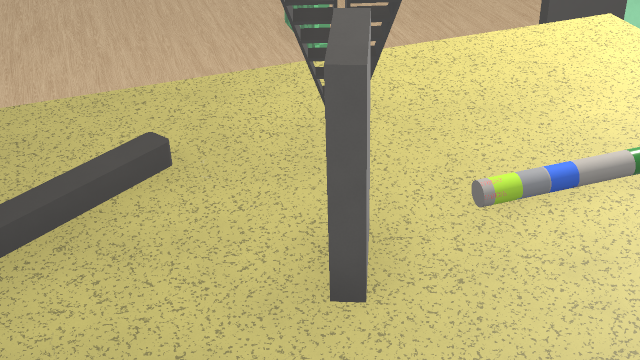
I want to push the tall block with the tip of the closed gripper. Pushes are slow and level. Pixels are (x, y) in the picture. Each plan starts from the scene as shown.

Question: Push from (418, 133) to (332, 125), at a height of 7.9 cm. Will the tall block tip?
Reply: Yes

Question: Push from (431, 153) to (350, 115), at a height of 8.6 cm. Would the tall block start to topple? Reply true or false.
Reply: true
